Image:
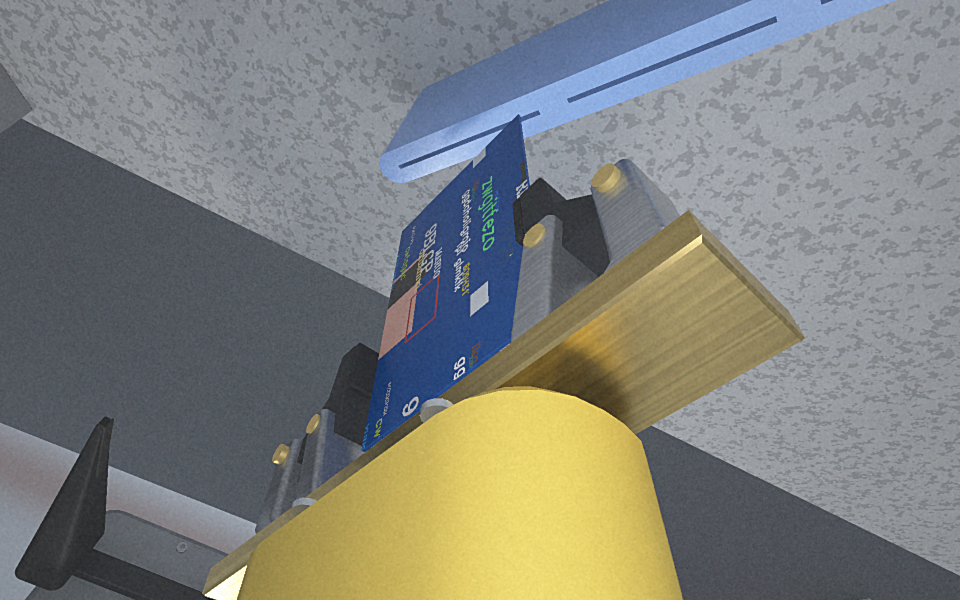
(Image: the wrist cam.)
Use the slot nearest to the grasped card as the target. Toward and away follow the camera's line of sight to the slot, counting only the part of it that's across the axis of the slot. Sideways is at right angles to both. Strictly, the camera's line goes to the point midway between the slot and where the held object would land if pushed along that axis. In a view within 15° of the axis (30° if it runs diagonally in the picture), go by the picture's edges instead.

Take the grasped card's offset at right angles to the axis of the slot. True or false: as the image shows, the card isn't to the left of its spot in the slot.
True
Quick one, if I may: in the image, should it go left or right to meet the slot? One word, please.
left
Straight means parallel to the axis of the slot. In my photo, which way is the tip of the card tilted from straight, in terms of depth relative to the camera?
Away from the camera
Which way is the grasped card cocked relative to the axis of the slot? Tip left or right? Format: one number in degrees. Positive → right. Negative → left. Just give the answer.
-10
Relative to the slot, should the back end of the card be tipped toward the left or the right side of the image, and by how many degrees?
Toward the left side, 10 degrees
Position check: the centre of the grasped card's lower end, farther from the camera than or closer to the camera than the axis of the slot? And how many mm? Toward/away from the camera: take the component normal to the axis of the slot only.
2 mm farther
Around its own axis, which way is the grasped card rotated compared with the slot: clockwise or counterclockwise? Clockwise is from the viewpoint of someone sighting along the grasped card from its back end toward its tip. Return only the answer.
Counterclockwise
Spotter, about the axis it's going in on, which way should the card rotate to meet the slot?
Clockwise
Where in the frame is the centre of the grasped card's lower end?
[457, 177]
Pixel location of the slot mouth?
[464, 141]
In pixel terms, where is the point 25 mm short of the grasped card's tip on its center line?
[454, 221]
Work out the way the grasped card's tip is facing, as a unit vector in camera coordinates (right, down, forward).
[0.00, -0.64, 0.76]
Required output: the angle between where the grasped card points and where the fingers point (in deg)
0
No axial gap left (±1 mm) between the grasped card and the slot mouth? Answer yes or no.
No
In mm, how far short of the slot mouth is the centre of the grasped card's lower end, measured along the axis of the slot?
15 mm
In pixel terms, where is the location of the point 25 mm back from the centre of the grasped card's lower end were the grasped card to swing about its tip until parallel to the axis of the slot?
[433, 230]
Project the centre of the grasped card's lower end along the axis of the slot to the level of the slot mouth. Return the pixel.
[469, 149]
